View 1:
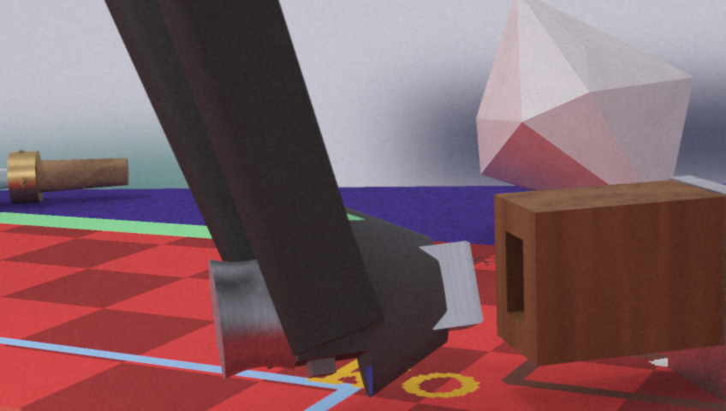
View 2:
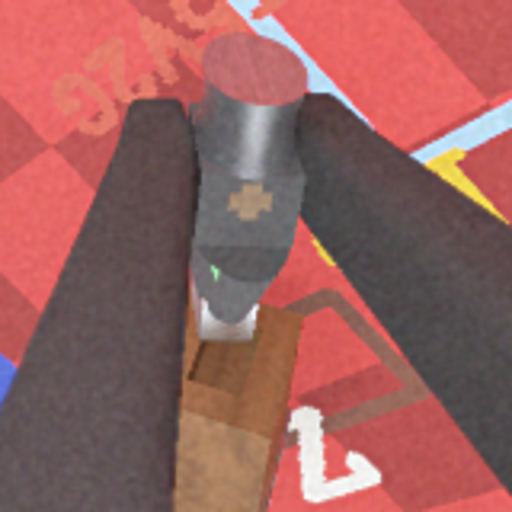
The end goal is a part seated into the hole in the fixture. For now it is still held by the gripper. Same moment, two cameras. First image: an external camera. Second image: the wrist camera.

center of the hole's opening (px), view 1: (514, 277)
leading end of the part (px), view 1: (470, 284)
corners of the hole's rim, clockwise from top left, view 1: (505, 230), (523, 240), (524, 324), (507, 312)
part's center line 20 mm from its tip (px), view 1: (358, 299)
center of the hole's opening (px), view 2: (225, 353)
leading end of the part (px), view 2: (218, 309)
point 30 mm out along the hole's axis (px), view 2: (244, 208)
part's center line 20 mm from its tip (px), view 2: (233, 208)
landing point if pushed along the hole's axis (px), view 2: (213, 349)
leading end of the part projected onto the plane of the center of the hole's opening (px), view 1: (518, 280)

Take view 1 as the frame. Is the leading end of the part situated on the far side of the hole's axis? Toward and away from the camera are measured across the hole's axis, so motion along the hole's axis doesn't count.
no

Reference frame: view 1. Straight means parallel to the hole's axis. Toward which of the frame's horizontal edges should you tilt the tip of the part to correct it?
Toward the bottom edge

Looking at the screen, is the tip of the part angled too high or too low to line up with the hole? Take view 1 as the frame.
Too high

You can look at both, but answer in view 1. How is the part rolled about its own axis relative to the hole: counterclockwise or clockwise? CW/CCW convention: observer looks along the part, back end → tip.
counterclockwise

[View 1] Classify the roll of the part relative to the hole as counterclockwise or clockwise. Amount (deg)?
22 deg counterclockwise

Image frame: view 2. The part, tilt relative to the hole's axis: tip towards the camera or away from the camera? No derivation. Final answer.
towards

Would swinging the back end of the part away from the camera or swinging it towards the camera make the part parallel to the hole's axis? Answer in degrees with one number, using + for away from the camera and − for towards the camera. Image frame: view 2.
-2

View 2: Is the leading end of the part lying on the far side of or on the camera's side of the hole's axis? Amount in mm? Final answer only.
0.4 mm to the far side
